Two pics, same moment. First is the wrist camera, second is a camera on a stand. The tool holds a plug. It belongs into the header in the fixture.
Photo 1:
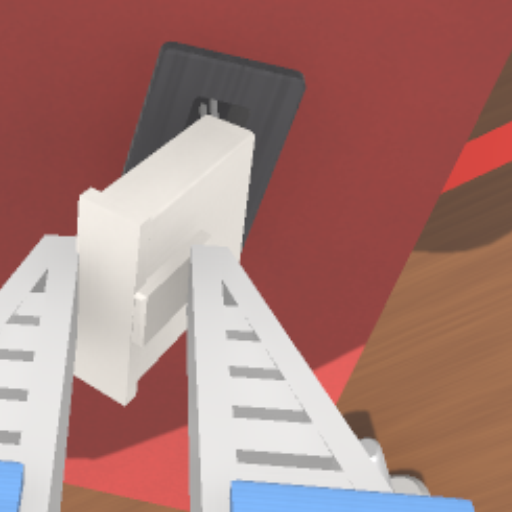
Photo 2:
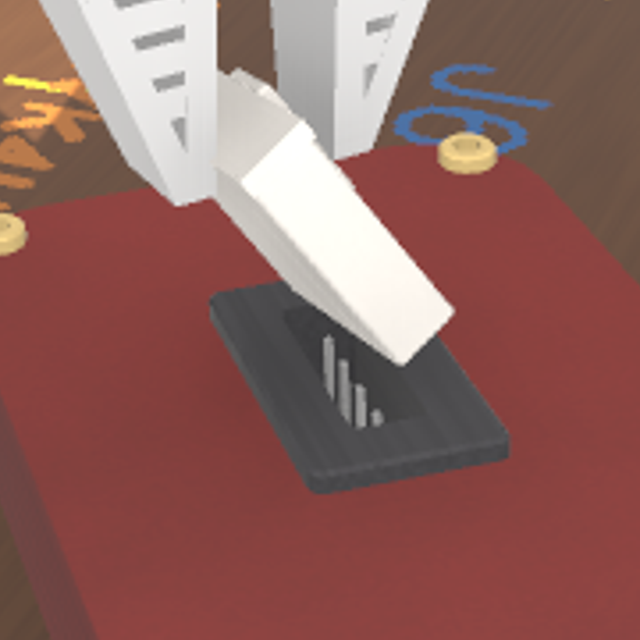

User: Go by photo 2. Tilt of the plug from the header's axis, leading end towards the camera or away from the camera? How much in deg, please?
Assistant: away, 11°
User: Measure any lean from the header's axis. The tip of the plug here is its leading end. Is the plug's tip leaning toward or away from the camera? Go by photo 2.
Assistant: It's leaning away from the camera.
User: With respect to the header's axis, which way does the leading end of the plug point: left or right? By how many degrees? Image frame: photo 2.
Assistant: right, 31°
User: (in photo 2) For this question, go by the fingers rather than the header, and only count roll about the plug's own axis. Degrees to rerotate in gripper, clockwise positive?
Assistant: -3°
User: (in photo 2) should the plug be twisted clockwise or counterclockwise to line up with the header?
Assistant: clockwise
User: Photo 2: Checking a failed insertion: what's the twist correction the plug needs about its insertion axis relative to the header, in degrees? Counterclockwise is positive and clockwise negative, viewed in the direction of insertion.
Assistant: -12°
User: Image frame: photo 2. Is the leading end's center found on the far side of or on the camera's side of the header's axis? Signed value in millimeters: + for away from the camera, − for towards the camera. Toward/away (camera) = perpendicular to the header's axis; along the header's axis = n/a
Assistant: +1.3
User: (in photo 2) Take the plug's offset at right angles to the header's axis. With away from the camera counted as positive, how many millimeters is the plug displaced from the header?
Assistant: 1.3 mm
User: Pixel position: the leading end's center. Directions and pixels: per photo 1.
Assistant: (222, 195)
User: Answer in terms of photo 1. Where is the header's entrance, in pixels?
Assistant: (201, 166)
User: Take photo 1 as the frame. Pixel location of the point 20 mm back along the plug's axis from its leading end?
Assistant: (128, 279)
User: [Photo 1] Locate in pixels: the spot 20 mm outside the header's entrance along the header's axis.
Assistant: (207, 289)
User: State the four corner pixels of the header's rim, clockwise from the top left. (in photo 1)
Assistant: (195, 95), (252, 108), (206, 232), (153, 220)
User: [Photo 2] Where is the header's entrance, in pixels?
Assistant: (351, 360)
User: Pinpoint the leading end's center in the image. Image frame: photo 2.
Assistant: (371, 300)
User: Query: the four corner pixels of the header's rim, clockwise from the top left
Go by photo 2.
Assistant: (277, 310), (350, 297), (430, 414), (351, 429)
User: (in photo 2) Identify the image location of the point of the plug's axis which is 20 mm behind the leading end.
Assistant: (243, 150)
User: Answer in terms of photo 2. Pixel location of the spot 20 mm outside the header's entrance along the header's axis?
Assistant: (345, 158)
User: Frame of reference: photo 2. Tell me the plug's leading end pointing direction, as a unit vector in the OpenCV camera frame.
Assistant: [0.60, 0.70, 0.38]
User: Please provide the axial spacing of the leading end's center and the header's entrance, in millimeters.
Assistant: 5.3 mm
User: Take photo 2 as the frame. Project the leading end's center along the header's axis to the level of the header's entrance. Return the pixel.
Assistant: (372, 352)
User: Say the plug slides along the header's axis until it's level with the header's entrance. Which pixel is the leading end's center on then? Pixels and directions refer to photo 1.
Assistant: (219, 166)
